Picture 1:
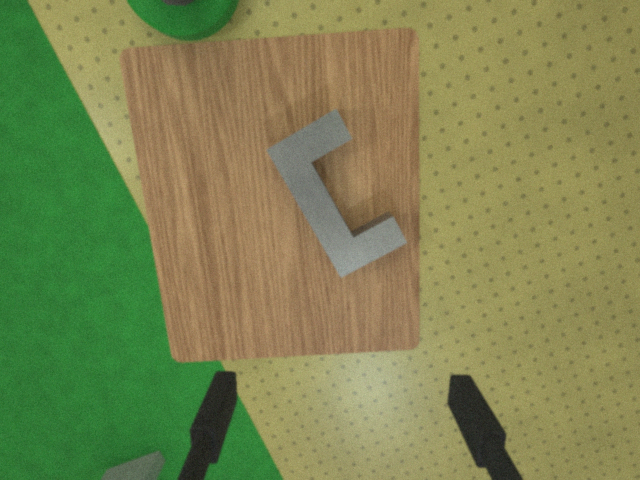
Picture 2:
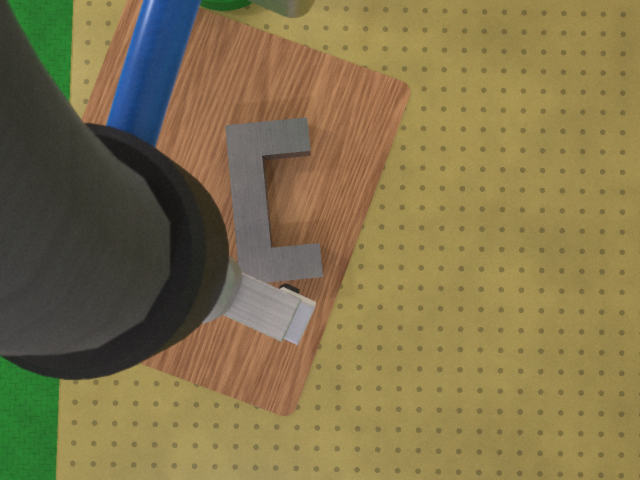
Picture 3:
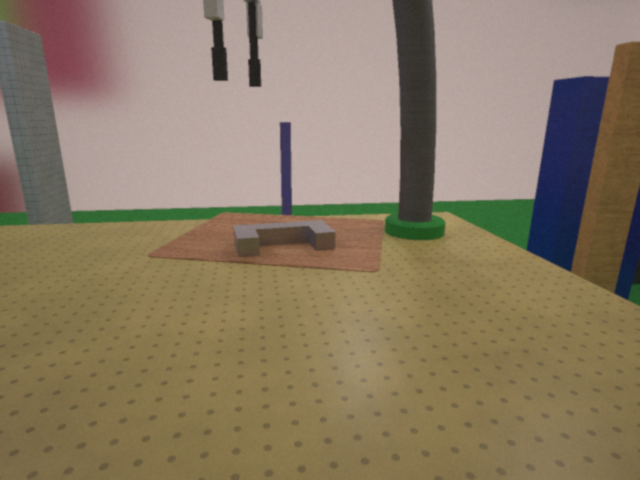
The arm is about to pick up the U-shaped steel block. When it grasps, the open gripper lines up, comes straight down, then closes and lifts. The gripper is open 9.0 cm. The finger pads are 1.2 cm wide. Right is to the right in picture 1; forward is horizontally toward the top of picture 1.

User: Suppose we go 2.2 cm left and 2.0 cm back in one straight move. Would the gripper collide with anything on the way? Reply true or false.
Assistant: false
